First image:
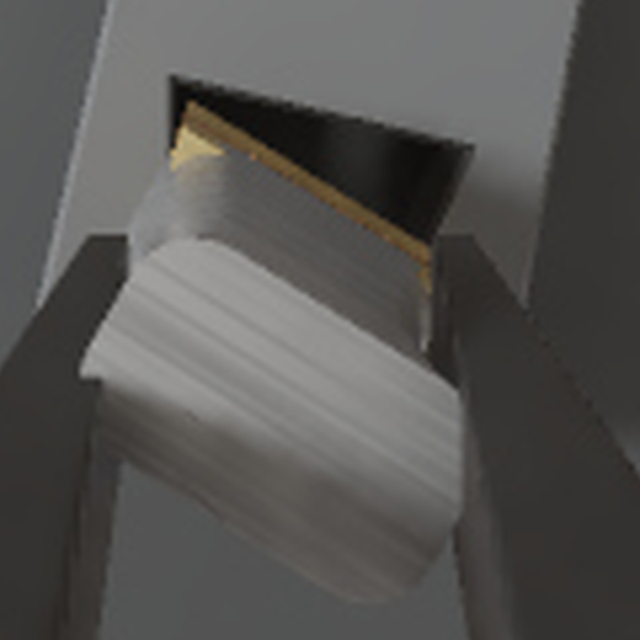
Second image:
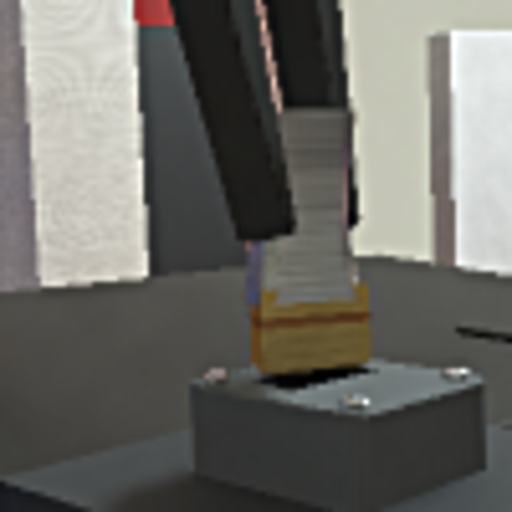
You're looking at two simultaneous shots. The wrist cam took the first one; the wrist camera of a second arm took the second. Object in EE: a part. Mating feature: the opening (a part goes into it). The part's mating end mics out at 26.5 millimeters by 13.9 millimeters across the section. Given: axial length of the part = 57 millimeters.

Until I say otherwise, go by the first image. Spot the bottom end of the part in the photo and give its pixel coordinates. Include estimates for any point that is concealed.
[276, 246]

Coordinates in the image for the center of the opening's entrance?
[303, 199]

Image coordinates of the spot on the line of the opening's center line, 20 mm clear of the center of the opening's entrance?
[319, 239]

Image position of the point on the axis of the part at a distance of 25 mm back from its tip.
[277, 309]

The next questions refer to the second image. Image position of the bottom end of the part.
[304, 365]

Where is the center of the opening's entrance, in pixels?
[312, 375]

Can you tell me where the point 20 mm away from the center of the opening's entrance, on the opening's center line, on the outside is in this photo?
[308, 286]

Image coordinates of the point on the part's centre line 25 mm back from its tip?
[301, 254]

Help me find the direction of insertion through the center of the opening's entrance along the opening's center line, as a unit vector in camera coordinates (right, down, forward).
[0.03, 0.99, 0.13]

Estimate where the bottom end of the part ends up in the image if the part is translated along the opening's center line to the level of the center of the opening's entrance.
[304, 372]

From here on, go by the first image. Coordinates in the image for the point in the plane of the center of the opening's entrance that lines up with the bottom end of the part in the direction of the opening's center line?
[275, 243]

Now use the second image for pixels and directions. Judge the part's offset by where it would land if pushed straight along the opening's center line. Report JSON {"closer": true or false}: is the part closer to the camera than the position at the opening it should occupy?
{"closer": false}

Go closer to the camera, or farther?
Closer.

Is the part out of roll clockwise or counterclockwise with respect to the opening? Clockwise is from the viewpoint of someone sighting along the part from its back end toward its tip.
clockwise

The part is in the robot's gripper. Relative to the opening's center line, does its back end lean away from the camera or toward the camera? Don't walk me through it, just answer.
away

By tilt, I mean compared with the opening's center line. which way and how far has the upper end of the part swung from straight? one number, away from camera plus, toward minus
+3°

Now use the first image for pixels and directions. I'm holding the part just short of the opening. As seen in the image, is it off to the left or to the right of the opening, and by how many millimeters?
To the left, 2.5 mm
